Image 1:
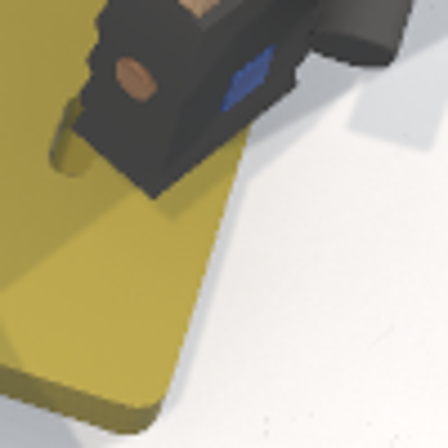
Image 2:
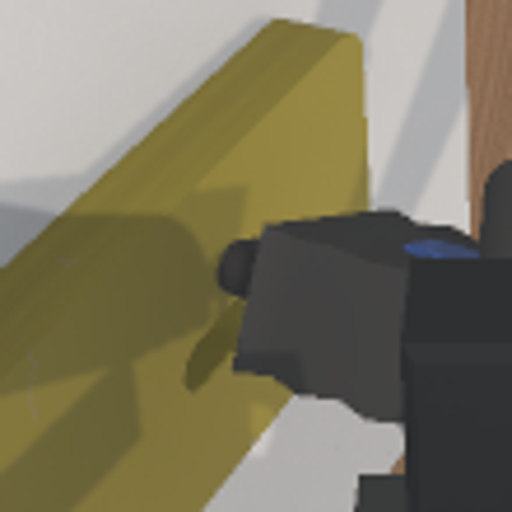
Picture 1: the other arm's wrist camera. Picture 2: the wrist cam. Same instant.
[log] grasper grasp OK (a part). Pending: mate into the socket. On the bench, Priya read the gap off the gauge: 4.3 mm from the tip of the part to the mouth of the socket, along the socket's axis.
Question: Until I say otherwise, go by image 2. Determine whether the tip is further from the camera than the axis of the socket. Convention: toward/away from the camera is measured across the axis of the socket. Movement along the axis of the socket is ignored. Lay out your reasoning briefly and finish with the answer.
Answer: Image 2: tip at (249, 262), socket at (218, 345)
Image 1: tip at (173, 142), socket at (78, 134)
Let g be the gap along the axis, d the offset away from image 2's camera, and s the offset downward in image 2
s ≈ -8.0 mm
In image 2 it looks 0.5 mm out along the axis: 0.9 g + 0.44 d + 0.01 s = 0.5
In image 1 it looks 1.3 mm out along the axis: 0.5 g - 0.58 d + 0.64 s = 1.3
Solving: g = 4.3 mm, d = -7.4 mm
=> No

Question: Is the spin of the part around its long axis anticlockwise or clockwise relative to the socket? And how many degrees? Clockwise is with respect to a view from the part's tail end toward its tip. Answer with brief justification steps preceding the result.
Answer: Across its tip, its midline runs from (244, 286) to (254, 238)
Matched to the socket, that would run from (251, 282) to (247, 241)
So it's rolled about 29° clockwise
=> 29 degrees clockwise

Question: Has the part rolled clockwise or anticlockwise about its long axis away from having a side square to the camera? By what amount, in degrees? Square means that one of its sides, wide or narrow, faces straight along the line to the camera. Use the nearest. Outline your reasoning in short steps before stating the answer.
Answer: Across its tip, its midline runs from (244, 286) to (254, 238)
Square to the camera, that would run from (241, 286) to (257, 238)
So it's rolled about 14° anticlockwise
=> 14 degrees anticlockwise
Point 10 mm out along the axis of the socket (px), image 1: (88, 91)
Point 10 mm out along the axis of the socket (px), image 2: (311, 371)
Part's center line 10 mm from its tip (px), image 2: (342, 293)
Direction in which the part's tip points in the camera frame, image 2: [-0.90, -0.21, 0.38]
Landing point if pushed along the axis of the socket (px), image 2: (208, 251)
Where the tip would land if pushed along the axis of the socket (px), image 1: (168, 160)

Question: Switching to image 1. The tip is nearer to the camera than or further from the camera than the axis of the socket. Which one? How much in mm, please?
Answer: 0.5 mm nearer
